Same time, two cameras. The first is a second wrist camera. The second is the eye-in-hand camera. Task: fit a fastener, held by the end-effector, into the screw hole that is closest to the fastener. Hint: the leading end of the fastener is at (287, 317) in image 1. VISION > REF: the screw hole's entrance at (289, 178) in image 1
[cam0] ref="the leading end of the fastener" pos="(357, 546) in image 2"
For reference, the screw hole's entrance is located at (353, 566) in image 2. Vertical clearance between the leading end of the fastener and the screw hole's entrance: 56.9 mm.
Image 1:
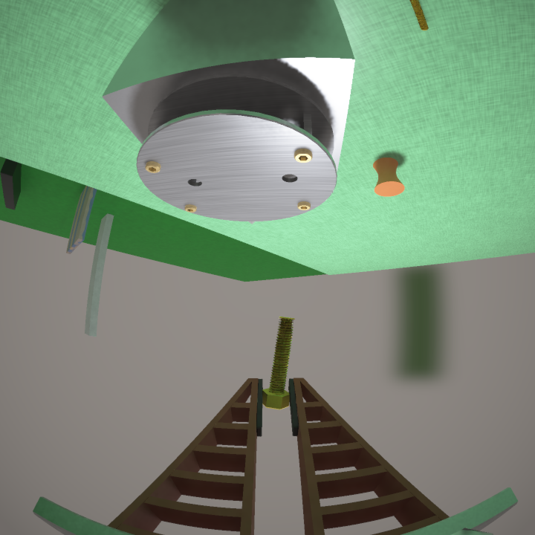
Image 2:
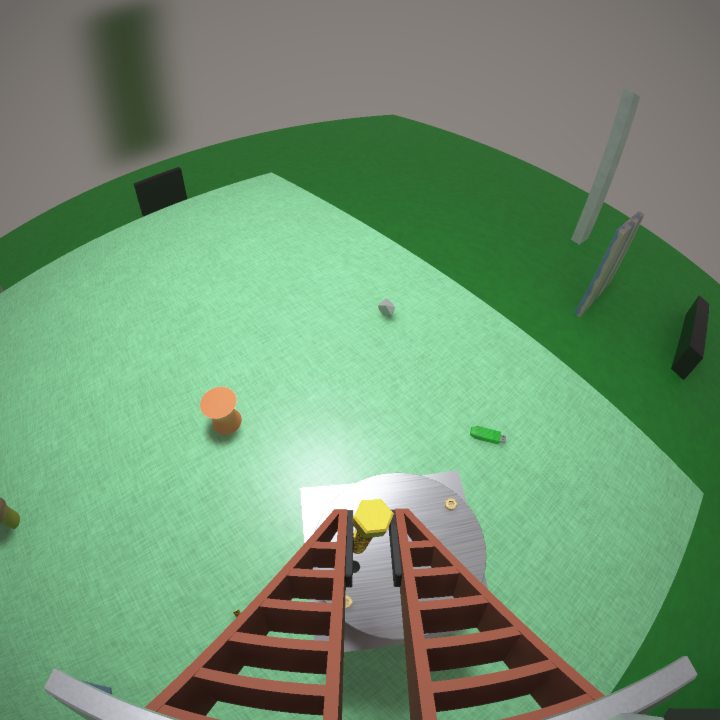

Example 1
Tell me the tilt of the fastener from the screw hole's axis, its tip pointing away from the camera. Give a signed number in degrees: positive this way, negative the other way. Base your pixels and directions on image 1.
-3
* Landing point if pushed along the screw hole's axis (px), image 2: (352, 566)
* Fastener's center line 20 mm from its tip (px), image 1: (279, 370)
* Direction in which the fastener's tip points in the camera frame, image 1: [0.13, -0.98, 0.15]
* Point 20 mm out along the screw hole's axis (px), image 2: (354, 561)
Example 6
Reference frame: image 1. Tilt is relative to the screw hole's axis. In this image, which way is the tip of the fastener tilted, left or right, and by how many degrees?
Right, 5 degrees
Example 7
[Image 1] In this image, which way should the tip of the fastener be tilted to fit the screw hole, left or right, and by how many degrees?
Left, 5 degrees
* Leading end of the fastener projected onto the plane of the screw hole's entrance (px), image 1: (291, 178)
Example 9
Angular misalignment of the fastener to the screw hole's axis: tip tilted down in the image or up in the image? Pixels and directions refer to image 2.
Down
